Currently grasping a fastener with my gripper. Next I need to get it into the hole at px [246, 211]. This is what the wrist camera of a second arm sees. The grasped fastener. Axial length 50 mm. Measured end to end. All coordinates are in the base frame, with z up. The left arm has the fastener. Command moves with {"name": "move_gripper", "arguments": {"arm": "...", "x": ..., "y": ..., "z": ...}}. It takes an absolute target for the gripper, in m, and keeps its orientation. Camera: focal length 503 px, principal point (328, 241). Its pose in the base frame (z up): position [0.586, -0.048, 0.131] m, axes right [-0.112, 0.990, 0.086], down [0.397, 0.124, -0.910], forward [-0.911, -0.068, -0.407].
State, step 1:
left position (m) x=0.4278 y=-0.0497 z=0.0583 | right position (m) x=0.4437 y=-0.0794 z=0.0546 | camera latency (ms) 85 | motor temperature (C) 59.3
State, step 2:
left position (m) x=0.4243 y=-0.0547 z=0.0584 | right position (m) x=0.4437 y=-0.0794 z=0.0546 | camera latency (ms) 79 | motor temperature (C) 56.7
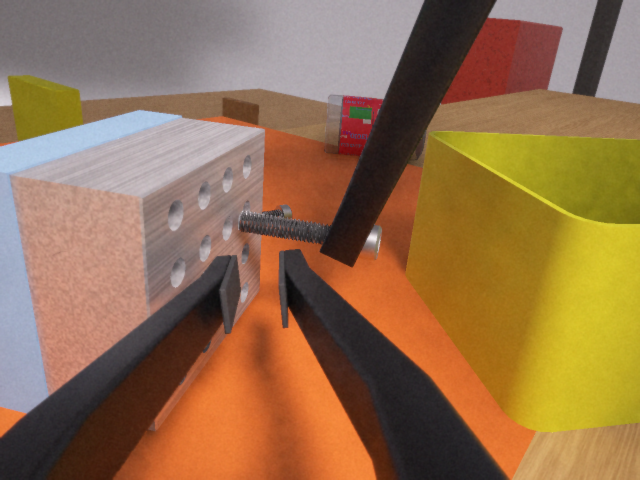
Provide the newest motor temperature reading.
56.7 C

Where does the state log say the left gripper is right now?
x=0.4243 y=-0.0547 z=0.0584

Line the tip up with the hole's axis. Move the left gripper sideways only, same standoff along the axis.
{"name": "move_gripper", "arguments": {"arm": "left", "x": 0.4157, "y": -0.0538, "z": 0.0586}}

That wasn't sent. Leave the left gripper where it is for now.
{"name": "move_gripper", "arguments": {"arm": "left", "x": 0.4243, "y": -0.0547, "z": 0.0584}}
